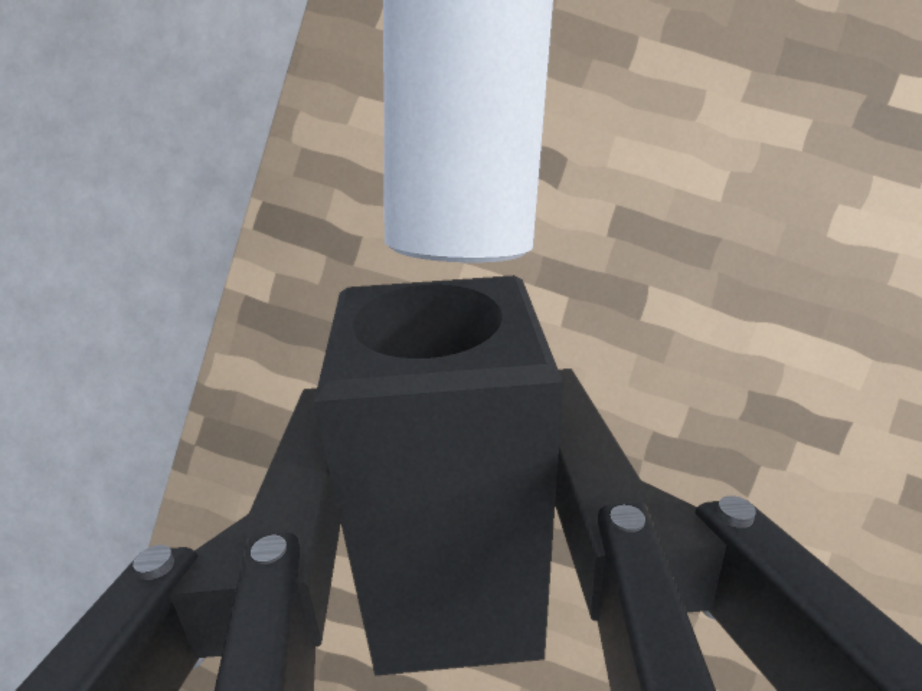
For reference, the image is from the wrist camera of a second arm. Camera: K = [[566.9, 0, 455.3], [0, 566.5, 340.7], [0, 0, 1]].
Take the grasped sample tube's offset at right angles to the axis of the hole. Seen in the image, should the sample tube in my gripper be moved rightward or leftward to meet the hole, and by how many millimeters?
Leftward, 6 mm

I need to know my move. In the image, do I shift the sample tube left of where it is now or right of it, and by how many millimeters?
Left of it, 6 mm

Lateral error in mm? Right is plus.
6 mm

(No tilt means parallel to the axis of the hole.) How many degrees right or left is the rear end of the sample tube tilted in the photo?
5° right.

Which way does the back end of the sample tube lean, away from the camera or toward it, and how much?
Away from the camera, 12 degrees.

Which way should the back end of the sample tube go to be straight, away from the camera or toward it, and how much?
Toward the camera, 12 degrees.

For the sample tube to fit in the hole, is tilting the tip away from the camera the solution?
Yes

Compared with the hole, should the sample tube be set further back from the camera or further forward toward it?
Further back
